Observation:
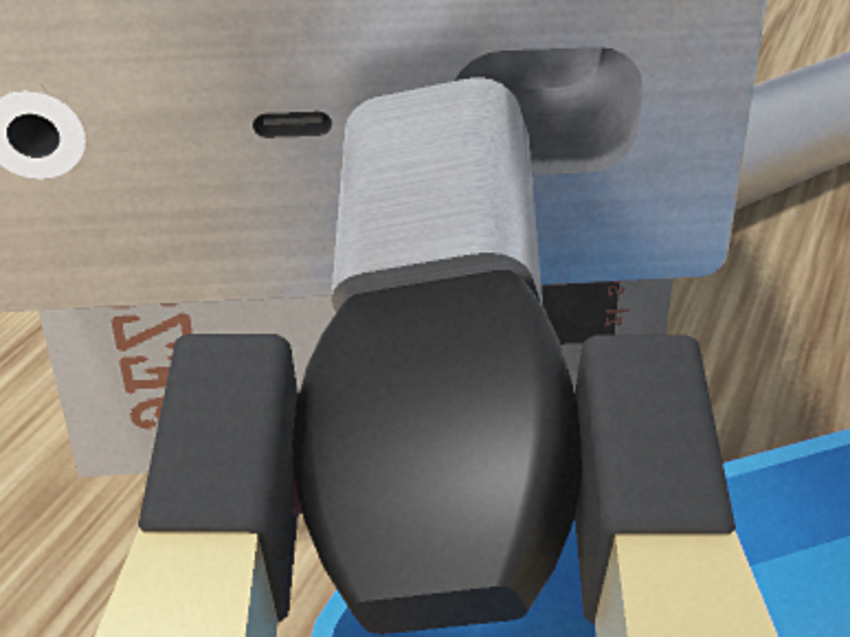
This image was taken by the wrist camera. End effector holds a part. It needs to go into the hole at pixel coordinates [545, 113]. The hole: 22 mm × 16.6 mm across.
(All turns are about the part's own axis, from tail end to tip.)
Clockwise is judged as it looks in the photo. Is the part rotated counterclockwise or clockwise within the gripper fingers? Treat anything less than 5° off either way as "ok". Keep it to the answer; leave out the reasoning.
counterclockwise

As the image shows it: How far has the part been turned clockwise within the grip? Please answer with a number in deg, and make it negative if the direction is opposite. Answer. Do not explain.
-15
